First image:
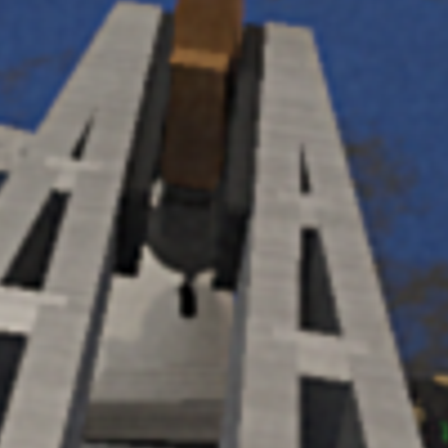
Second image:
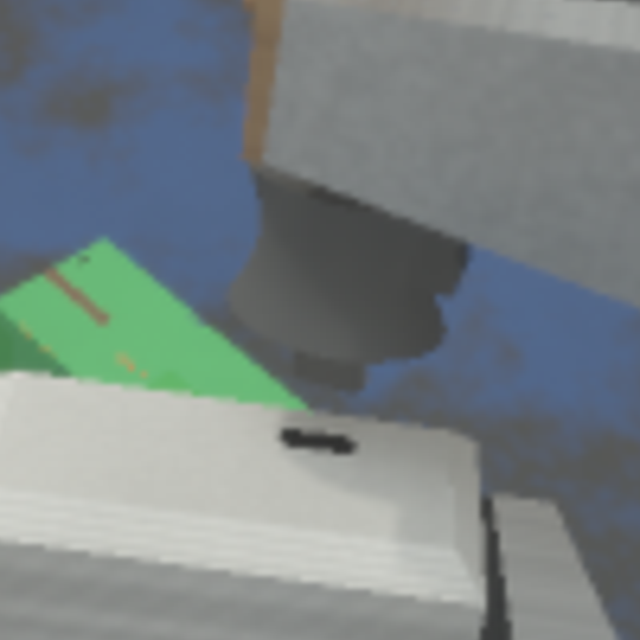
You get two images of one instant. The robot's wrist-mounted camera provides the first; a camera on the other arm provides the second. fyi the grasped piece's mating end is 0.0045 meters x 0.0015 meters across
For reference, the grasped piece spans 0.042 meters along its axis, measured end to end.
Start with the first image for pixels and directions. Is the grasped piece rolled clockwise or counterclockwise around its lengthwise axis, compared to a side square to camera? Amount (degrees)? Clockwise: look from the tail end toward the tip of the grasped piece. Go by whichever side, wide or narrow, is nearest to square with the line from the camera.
Hard to tell from this view: probably between 30 degrees clockwise and 1 degree counterclockwise. I'd look again from closer, or from another side.

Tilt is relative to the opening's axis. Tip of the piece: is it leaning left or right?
Right.

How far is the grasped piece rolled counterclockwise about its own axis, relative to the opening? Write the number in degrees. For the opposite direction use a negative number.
-14

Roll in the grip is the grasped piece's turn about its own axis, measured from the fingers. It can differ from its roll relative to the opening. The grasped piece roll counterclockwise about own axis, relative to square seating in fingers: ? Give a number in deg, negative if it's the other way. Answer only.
-5
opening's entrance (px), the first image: (187, 300)
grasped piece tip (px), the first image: (191, 266)
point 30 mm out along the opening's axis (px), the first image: (217, 50)
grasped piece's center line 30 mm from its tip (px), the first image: (210, 2)
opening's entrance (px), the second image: (317, 441)
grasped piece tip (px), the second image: (327, 379)
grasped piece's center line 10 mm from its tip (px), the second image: (347, 232)
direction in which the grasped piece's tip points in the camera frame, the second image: [-0.09, 0.87, 0.49]
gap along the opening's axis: 4.4 mm
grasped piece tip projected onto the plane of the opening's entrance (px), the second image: (317, 441)
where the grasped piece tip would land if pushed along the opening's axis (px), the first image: (187, 300)

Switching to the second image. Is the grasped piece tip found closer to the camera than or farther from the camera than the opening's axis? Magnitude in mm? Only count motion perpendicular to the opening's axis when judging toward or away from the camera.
0.0 mm

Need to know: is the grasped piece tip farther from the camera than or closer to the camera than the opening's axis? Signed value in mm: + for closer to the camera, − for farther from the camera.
0.0

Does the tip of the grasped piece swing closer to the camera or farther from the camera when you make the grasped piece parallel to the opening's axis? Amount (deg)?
closer, 2 degrees
